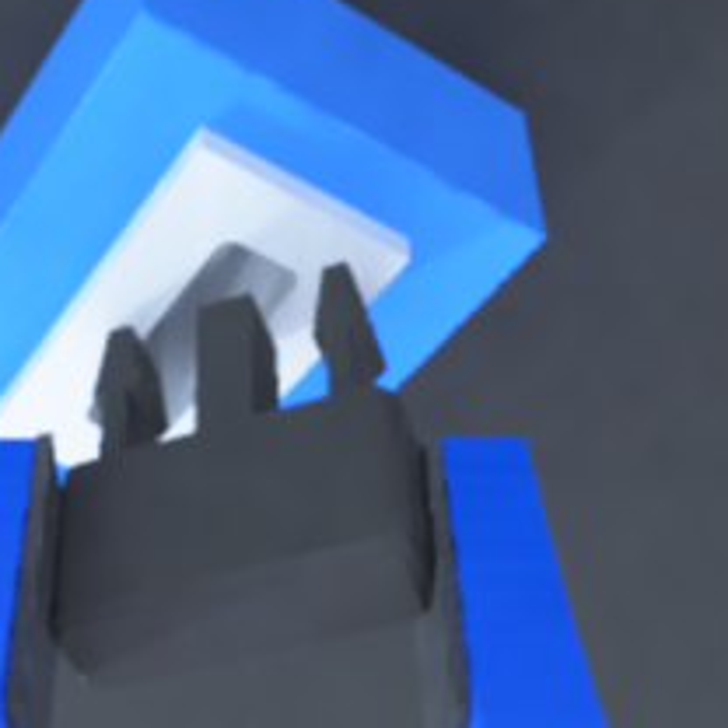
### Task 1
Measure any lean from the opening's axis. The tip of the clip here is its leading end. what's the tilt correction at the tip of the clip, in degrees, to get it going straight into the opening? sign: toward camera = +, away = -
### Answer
+1.5°

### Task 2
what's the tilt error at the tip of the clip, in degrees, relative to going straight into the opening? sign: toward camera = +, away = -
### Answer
-1.5°

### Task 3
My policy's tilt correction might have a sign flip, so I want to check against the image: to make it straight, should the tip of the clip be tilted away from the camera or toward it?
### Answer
The tip should be tilted toward the camera.

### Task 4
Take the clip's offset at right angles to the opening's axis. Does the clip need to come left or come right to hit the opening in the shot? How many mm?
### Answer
Left, 4.9 mm

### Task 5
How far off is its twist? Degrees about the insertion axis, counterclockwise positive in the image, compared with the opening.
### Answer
-36.7

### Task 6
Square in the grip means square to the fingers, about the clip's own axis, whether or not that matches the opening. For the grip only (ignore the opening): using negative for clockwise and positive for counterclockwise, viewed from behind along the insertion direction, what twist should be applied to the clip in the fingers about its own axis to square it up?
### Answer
-20.6°

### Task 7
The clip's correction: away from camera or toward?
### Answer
Away from the camera.

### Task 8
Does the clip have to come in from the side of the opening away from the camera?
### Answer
No
